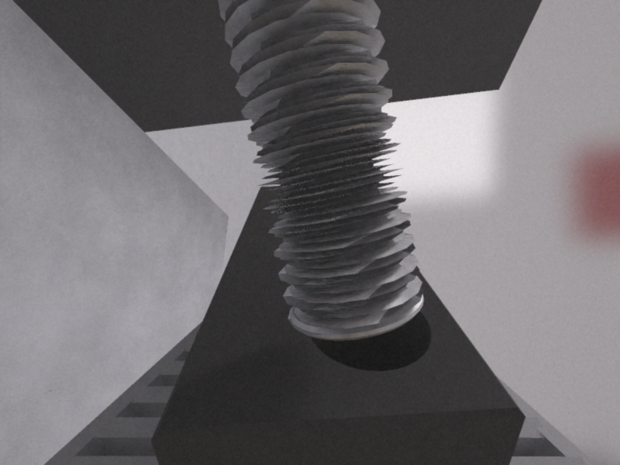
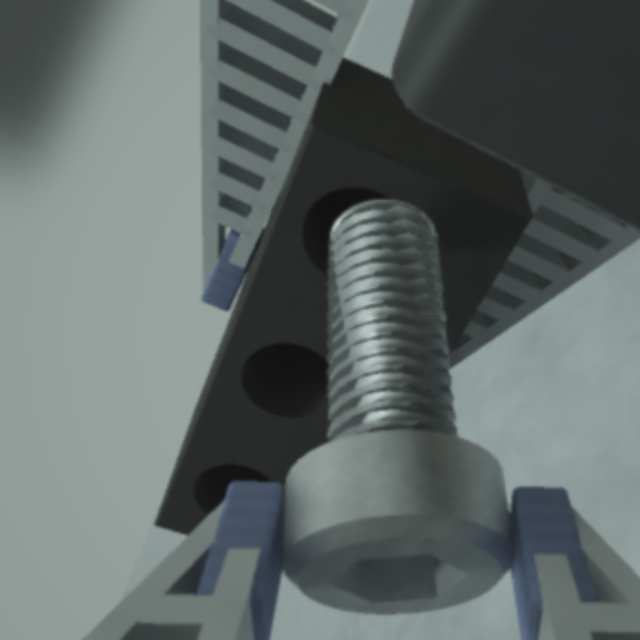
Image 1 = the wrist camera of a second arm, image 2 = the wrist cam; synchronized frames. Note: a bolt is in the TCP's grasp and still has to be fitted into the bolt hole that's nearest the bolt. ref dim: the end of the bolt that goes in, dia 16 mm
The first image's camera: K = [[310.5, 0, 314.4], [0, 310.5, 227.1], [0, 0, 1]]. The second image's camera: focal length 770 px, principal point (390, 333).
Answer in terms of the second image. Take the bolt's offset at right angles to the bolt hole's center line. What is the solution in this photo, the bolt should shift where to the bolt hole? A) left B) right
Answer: A
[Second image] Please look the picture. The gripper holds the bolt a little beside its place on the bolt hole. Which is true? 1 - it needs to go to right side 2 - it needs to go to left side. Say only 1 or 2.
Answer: 2
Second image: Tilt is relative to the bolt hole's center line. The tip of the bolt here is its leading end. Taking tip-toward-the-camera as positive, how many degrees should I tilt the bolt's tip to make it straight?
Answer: -17 degrees
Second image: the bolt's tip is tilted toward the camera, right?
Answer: yes
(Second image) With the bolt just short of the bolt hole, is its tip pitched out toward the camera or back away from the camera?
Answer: Out toward the camera
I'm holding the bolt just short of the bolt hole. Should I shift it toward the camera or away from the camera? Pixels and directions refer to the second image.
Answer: I should shift it away from the camera.
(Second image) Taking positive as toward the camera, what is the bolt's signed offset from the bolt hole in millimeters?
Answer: +4 mm
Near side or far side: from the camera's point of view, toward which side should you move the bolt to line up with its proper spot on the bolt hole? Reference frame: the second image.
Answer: Far side
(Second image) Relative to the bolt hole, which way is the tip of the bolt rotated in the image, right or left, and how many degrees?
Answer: Left, 5 degrees
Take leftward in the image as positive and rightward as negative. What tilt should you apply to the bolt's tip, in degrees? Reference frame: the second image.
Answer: -5°
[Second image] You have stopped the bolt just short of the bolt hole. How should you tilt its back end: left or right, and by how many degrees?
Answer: Left, 5°
